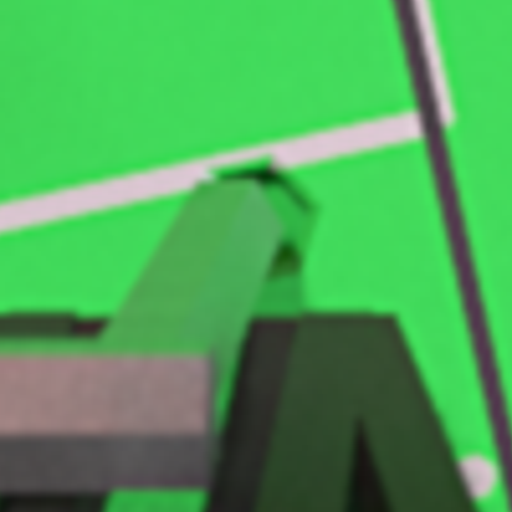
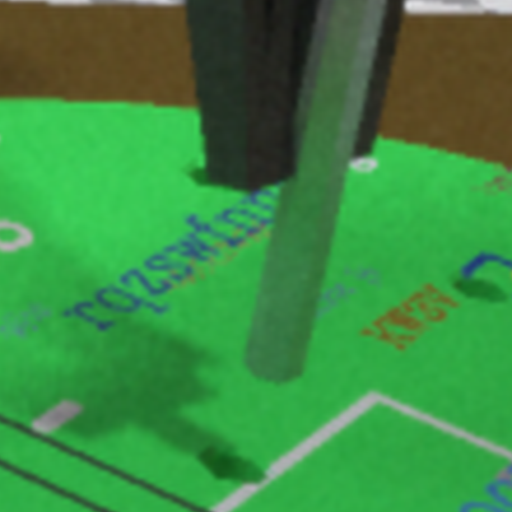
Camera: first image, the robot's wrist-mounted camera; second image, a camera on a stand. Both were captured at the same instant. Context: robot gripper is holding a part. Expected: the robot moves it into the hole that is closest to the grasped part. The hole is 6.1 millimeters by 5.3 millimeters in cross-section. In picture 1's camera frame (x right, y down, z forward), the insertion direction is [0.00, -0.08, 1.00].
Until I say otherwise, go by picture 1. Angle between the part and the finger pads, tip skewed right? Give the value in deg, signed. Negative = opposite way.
-1
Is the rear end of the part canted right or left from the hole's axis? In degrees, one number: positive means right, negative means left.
1
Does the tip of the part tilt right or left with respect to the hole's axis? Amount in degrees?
Left, 1°
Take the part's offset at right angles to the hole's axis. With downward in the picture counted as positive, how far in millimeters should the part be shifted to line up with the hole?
+1.3 mm
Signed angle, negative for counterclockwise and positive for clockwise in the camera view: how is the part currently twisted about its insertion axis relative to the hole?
13°
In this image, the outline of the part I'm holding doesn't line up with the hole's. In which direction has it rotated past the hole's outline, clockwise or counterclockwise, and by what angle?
Clockwise, 13°.
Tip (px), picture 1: x=227, y=226
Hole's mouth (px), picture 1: x=252, y=221
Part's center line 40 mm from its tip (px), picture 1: x=139, y=402
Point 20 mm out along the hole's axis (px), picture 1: x=214, y=287
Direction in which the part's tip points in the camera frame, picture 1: [-0.02, -0.08, 1.00]
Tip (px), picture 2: x=272, y=371
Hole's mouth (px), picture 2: x=235, y=464
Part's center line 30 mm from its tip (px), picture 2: x=335, y=79
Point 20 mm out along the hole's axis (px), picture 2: x=279, y=275
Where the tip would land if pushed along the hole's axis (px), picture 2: x=248, y=470
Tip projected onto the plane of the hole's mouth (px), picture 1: x=246, y=195
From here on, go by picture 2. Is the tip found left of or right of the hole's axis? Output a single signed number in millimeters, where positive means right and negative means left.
1.3
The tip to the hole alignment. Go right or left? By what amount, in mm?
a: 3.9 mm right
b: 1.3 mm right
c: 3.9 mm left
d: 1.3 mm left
d
